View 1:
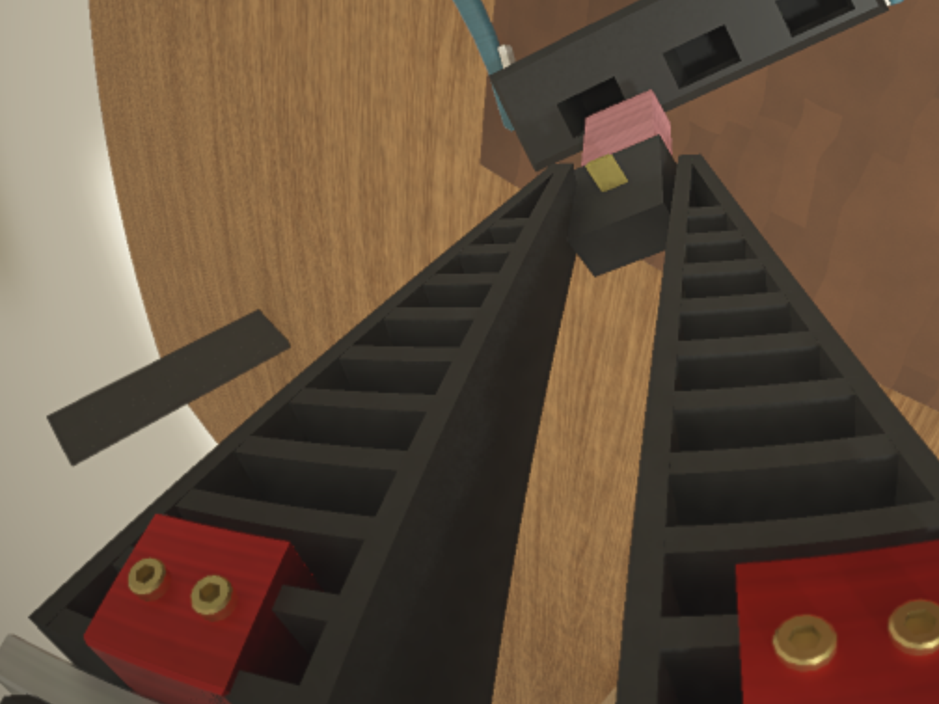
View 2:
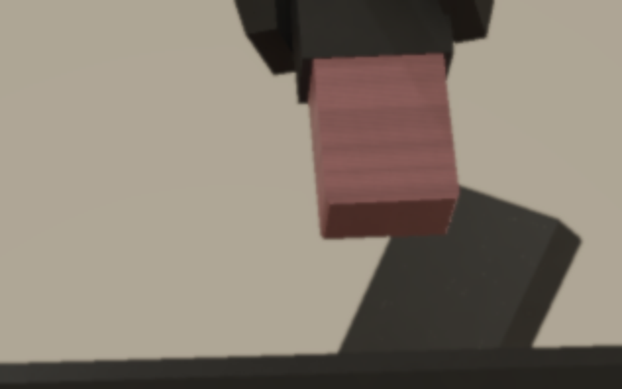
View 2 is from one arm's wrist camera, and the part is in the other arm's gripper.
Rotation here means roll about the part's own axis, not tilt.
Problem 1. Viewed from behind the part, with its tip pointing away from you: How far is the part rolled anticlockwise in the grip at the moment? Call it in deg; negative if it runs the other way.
+19.0
